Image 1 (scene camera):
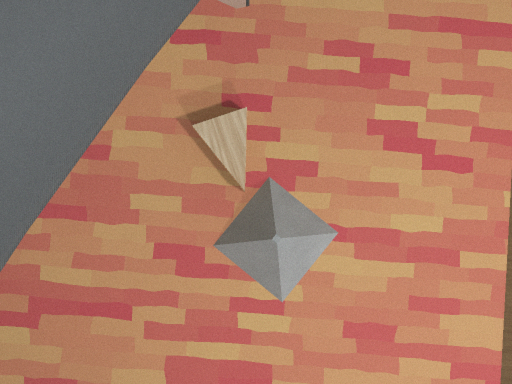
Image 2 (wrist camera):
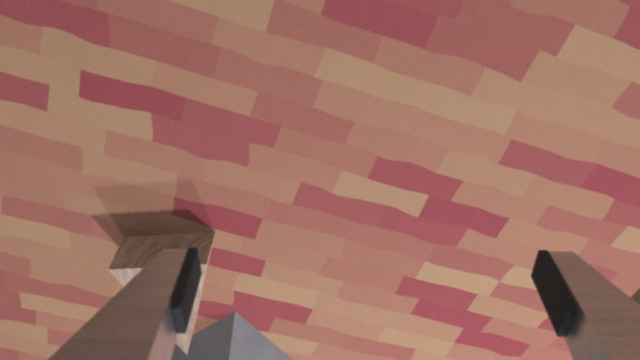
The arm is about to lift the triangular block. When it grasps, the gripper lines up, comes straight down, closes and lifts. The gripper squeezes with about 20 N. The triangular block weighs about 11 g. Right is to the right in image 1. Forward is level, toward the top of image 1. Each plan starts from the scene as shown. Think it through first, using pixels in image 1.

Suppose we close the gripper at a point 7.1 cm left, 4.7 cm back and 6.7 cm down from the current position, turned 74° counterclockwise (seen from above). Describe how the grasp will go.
Open fingertips: (198, 146) and (203, 30)
Their height above the table: 0.6 cm
Way in: clear.
The fingers overlap it by 1.3 cm from their tips.
They only catch its edge, so the first finger pushes it aside.
Answer: A finger catches its edge, and pushes it aside.

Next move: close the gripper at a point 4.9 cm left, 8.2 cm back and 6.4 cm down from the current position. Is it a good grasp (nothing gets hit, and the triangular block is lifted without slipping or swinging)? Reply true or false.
Open fingertips: (175, 152) and (290, 124)
Their height above the table: 0.9 cm
Way in: clear.
The fingers overlap it by 1.0 cm from their tips.
Width at the pads: 2.9 cm
Once gripped, the pads press on it about 20° from head-on.
Weight: about 11 g
Center of mass: (228, 142), 0.2 cm horizontally from the middle of where it's gripped
The pads can hold that.
Answer: true
